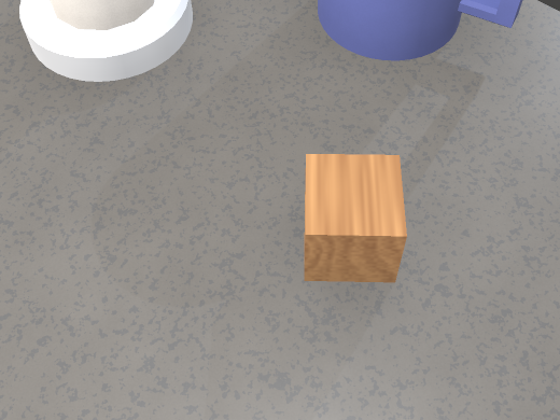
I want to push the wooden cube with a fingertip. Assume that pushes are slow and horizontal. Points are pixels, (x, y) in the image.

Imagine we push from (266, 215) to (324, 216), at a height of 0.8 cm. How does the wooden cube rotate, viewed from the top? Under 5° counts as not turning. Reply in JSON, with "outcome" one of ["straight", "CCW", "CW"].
{"outcome": "CW"}
